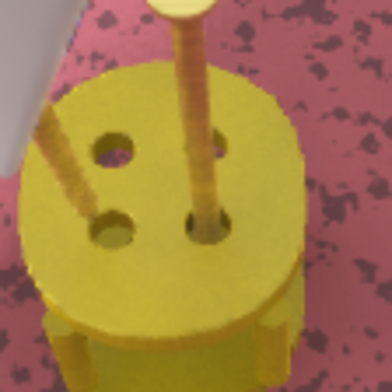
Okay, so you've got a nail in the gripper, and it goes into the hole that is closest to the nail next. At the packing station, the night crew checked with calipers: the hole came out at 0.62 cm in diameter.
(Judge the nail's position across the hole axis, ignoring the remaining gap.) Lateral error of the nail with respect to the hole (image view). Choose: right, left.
Left
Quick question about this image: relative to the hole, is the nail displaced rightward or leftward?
It's displaced leftward.
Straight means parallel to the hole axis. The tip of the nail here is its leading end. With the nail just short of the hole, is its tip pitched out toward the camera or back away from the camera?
Back away from the camera
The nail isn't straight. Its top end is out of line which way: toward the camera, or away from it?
toward
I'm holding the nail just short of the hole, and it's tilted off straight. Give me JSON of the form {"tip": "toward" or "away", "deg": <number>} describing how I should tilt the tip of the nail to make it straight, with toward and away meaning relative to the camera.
{"tip": "toward", "deg": 9}
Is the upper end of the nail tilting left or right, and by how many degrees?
Left, 5 degrees
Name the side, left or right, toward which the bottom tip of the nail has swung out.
right
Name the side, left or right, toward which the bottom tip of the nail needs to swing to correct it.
left
